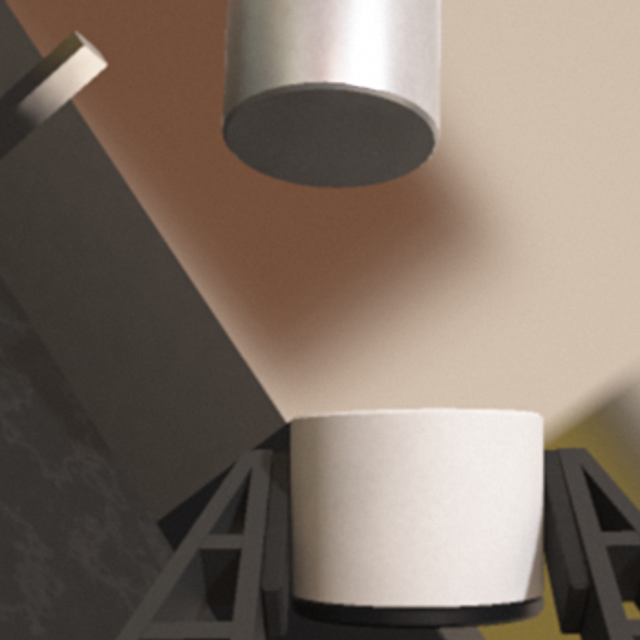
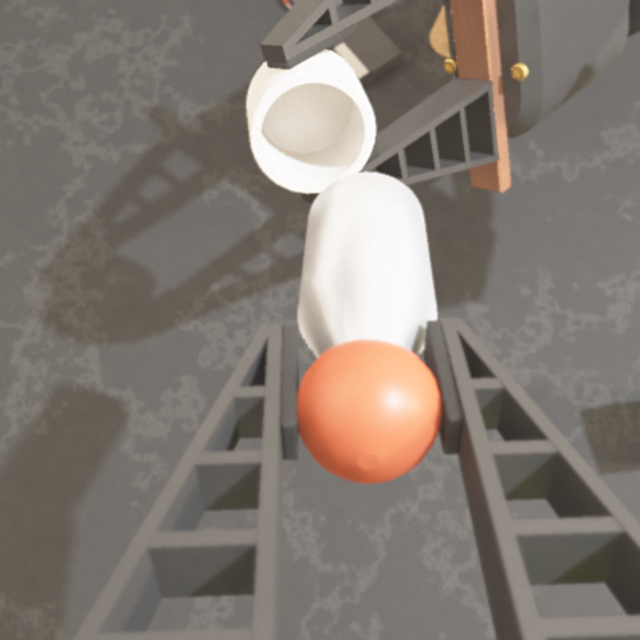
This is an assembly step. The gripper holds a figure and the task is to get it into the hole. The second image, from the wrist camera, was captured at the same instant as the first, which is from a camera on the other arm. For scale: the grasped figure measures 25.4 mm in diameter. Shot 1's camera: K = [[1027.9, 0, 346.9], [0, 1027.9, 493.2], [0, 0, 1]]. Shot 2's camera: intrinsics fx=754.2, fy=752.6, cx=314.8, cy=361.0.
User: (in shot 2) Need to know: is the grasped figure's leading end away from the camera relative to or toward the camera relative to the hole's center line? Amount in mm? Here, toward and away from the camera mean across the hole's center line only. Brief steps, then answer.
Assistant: Shot 2: leading end at (365, 225), hole at (313, 135)
Shot 1: leading end at (330, 143), hole at (415, 417)
Let g be the gap along the axis, d the offset away from shot 2's camera, and s the offset to the right in shot 2
s ≈ 5.4 mm
In shot 2 it looks 21.4 mm out along the axis: 0.38 g + 0.93 d - 0.03 s = 21.4
In shot 1 it looks 32.1 mm out along the axis: 1.0 g + 0.01 d + 0.06 s = 32.1
Solving: g = 31.7 mm, d = 10.2 mm
Final answer: Away, 10.2 mm
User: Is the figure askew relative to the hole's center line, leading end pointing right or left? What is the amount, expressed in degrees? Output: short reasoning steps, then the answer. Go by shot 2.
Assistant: Leading end at (365, 225)
50 mm back along its center line: (367, 366)
If it were straight, that would be at (413, 364)
The difference has a component of 44.3 px left
At about 5.96 px/mm, that's 44.3 / 5.96 = 7.4 mm
Its tail end leans asin(7.4 / 50) = 9° that way, so its leading end points right
Final answer: Right, 9°
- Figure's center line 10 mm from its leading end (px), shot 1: (332, 63)
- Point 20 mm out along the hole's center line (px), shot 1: (414, 254)
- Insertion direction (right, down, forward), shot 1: [0.01, 1.00, 0.02]
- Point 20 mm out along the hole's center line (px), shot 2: (322, 169)
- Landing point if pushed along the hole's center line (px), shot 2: (345, 166)
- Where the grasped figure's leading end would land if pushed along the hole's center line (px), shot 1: (333, 414)
